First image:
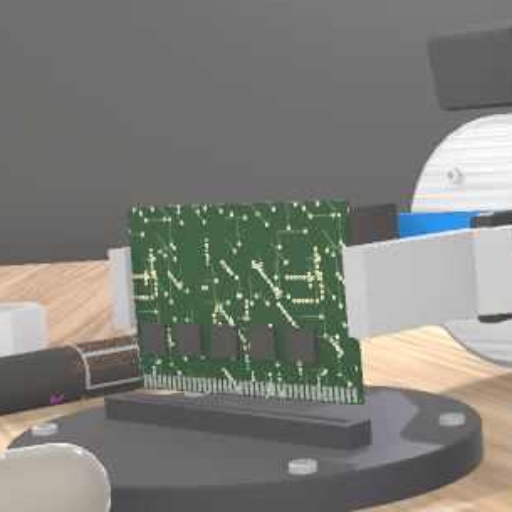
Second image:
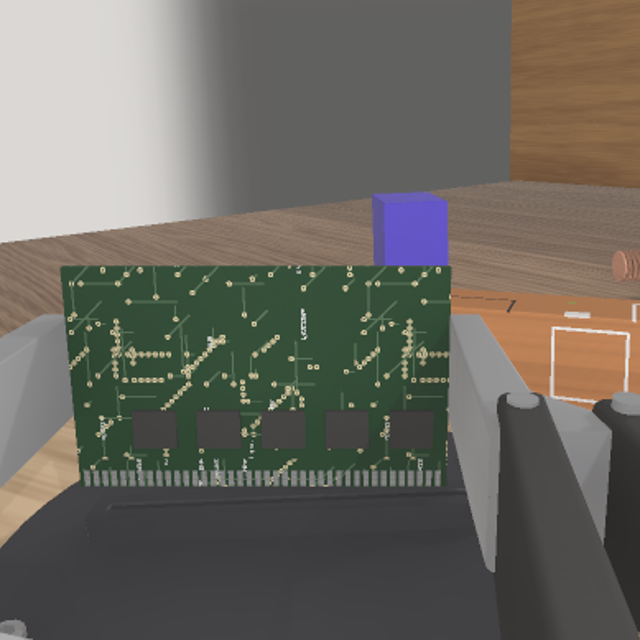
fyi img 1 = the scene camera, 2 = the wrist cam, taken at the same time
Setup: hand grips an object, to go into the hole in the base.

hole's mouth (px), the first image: (229, 407)
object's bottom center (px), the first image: (246, 395)
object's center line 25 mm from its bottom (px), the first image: (238, 300)
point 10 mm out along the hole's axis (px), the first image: (226, 370)
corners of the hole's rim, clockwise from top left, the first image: (125, 396), (131, 395), (345, 420), (340, 421)
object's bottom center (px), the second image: (264, 485)
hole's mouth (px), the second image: (292, 498)
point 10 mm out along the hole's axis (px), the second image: (290, 457)
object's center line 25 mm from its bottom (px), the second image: (260, 380)
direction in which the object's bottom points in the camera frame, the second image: [0.00, 0.98, 0.20]
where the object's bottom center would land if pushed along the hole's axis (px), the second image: (265, 500)
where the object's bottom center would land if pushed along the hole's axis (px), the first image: (247, 409)
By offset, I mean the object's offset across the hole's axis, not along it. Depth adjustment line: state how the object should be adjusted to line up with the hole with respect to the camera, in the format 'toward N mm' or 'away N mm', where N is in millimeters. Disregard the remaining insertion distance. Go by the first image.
away 4 mm
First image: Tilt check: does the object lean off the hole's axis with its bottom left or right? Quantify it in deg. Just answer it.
1° right
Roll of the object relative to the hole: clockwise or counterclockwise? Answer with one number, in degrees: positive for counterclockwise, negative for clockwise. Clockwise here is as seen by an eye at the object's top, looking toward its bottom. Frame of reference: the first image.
-2
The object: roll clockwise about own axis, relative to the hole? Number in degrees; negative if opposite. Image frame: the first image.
2
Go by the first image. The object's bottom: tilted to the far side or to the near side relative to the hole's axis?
near side
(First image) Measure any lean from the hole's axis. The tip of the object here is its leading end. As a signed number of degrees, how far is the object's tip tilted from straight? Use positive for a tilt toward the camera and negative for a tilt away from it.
+2°
